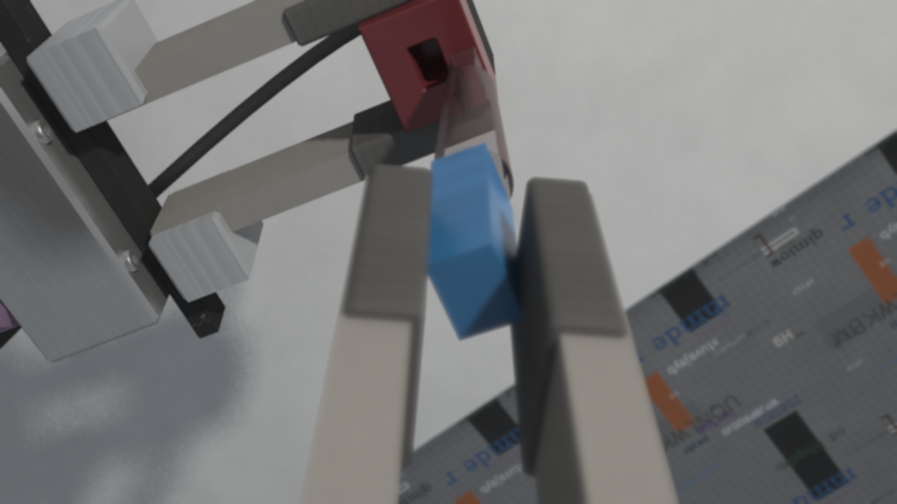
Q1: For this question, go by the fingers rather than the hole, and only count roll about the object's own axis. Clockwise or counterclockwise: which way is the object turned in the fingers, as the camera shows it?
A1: counterclockwise
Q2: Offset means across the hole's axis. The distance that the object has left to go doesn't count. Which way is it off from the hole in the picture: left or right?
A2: Right
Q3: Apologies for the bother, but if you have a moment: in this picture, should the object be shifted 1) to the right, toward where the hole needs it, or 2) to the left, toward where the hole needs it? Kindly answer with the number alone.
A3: 2
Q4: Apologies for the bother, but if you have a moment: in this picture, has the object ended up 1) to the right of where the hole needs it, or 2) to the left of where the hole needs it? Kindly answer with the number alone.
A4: 1
